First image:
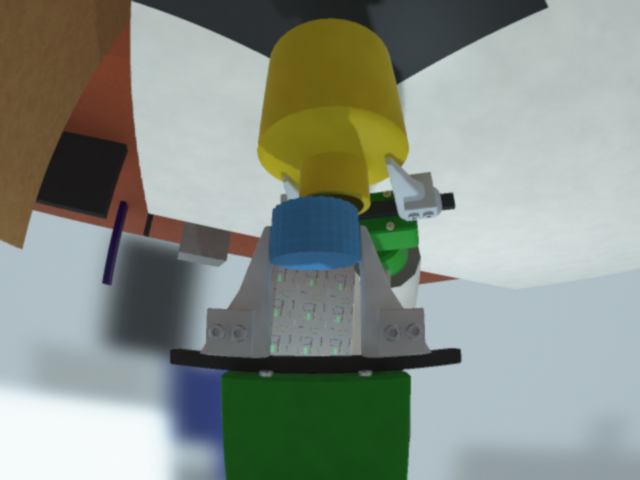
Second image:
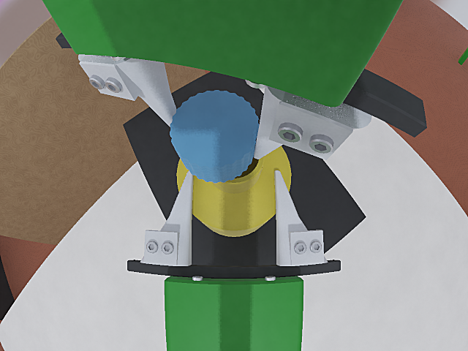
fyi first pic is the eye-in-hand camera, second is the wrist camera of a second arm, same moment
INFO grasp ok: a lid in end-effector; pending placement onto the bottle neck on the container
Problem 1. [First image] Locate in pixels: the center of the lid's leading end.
(315, 213)
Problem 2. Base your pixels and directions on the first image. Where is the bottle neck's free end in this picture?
(334, 206)
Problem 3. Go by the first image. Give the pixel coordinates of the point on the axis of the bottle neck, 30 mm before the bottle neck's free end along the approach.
(336, 278)
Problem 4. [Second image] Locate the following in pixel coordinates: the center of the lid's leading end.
(217, 146)
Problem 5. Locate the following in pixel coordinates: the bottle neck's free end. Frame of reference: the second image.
(234, 154)
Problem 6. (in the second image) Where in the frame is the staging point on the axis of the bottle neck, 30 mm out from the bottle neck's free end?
(234, 119)
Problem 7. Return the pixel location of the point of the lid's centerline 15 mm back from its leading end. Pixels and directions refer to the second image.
(214, 131)
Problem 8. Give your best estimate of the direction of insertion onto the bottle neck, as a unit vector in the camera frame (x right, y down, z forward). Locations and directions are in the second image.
[0.00, 0.33, 0.95]
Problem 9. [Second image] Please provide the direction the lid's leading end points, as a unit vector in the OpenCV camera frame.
[0.00, 0.30, 0.95]
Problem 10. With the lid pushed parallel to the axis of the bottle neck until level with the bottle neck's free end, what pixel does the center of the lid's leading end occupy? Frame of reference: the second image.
(217, 149)
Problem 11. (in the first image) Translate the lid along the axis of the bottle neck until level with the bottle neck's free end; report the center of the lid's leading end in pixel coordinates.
(315, 207)
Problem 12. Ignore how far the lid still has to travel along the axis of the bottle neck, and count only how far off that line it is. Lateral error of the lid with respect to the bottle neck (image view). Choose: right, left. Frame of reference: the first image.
Left
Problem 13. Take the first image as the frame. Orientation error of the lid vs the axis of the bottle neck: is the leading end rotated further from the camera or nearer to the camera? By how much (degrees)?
1° nearer
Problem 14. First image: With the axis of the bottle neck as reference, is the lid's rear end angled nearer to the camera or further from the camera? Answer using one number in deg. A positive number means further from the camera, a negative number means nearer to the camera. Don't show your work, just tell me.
1
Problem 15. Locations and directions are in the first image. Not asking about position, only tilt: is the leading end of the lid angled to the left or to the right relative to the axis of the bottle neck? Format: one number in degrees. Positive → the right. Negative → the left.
-1
